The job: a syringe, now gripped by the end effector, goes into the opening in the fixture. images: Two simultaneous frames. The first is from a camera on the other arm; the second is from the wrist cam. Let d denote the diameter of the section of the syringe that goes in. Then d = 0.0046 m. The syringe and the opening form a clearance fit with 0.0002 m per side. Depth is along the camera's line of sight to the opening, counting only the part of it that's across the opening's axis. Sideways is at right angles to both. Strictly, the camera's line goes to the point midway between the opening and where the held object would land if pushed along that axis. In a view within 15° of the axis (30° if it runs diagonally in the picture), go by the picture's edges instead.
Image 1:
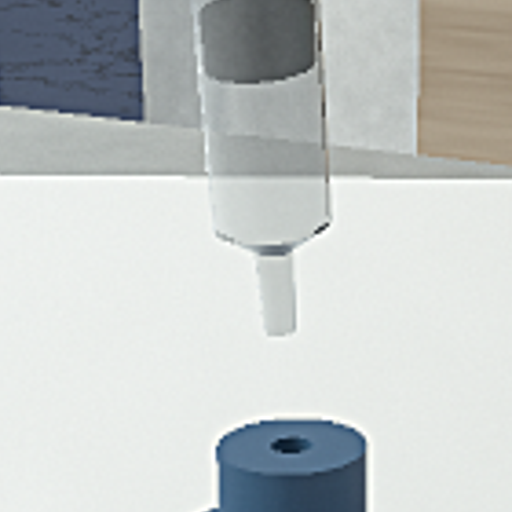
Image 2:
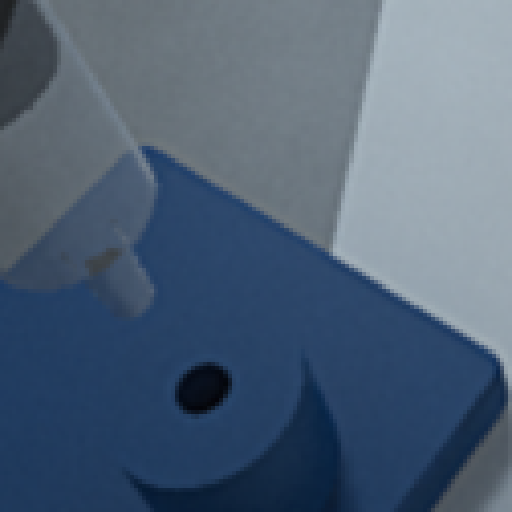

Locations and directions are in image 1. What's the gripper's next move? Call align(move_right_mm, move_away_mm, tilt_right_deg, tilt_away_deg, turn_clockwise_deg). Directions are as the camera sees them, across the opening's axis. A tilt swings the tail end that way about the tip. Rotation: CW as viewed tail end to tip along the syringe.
align(1.0, 2.0, 3, 5, 0)
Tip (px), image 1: [280, 329]
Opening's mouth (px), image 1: [291, 445]
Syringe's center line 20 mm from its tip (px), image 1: [267, 156]
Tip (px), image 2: [132, 299]
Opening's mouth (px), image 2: [203, 388]
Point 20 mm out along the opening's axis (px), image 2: [137, 275]
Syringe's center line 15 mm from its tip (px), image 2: [59, 197]
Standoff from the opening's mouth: 14.9 mm
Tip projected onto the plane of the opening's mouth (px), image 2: [181, 381]
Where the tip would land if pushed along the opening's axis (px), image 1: [283, 451]
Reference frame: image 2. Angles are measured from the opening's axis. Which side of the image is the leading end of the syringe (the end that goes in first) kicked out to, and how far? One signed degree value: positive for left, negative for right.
-3°
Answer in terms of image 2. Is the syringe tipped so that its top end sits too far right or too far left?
left
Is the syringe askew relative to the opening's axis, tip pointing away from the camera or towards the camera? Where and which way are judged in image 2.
Towards
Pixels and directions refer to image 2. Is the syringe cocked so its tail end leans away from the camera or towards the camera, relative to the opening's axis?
Away
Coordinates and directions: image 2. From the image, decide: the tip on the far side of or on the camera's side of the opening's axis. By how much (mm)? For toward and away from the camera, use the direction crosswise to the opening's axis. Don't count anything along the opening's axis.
1.9 mm to the far side
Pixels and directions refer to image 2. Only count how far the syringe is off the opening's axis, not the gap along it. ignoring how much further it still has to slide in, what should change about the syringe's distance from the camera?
make it closer
